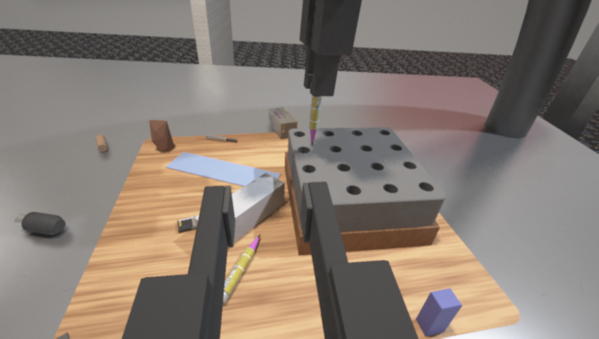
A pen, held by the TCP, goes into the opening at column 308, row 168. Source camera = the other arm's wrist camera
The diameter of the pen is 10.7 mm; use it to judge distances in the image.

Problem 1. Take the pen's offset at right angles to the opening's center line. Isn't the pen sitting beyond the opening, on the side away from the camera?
Yes
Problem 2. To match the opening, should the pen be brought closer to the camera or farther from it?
Closer
